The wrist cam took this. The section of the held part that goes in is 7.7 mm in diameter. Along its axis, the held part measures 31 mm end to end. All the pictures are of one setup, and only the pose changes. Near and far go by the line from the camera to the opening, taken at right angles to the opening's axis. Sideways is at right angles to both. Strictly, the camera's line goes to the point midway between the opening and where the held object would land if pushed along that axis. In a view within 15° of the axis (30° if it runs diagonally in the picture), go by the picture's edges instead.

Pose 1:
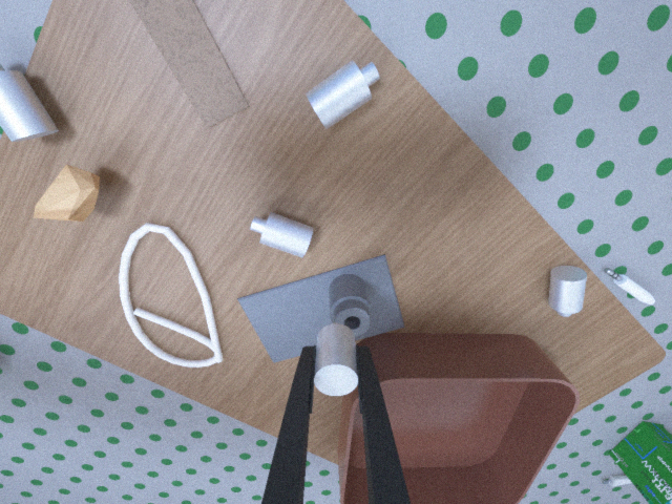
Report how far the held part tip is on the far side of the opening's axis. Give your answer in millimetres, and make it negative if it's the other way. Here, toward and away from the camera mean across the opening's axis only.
-8

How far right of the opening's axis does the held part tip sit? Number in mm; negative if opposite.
-9
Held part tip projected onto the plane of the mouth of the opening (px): (334, 312)
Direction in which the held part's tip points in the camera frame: [0.00, -0.45, 0.90]
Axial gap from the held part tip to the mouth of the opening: 13 mm

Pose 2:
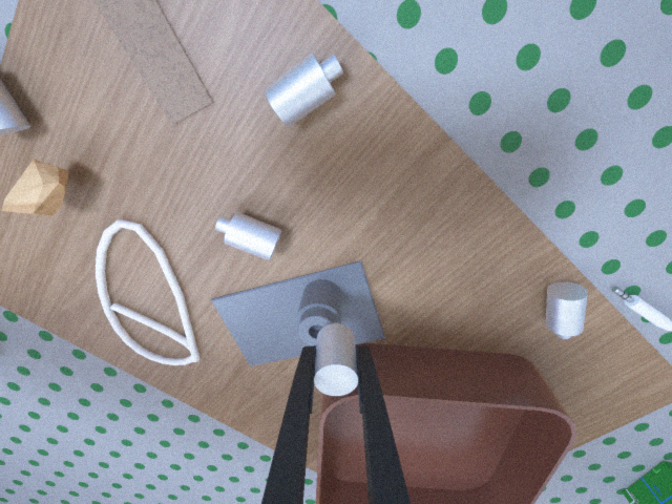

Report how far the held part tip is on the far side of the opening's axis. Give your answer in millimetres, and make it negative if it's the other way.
-7

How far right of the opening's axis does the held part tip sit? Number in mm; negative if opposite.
+9
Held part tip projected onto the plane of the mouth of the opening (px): (336, 323)
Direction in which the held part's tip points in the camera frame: [0.00, -0.45, 0.90]
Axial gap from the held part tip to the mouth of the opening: 4 mm

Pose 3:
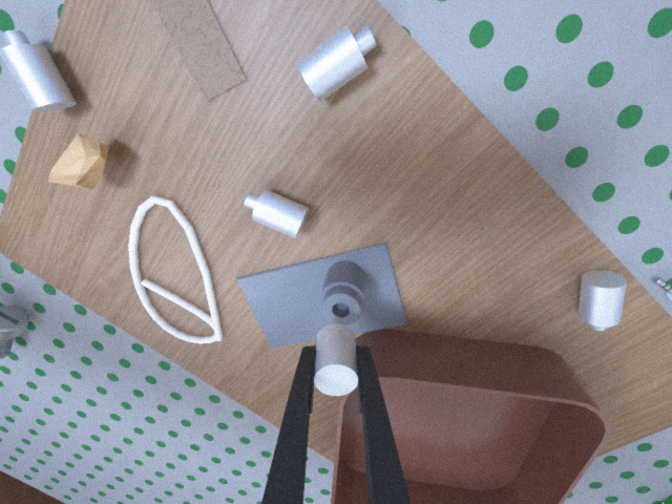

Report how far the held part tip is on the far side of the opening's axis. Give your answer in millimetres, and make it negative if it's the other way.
+5

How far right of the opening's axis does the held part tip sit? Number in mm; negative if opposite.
-1
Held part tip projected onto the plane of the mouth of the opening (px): (337, 317)
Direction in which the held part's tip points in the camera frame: [0.00, -0.45, 0.90]
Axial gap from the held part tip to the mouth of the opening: 9 mm

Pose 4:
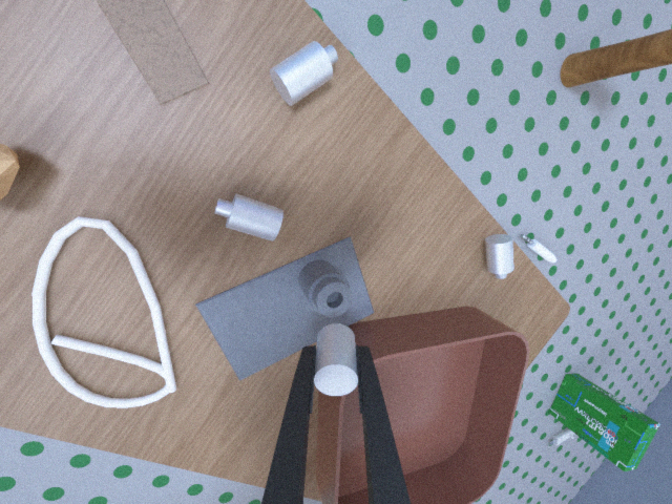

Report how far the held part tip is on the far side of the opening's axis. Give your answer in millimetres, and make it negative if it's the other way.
+5

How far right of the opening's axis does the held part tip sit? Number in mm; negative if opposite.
-8
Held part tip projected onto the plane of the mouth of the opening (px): (327, 316)
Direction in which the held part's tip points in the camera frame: [0.00, -0.45, 0.90]
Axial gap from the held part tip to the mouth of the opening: 12 mm
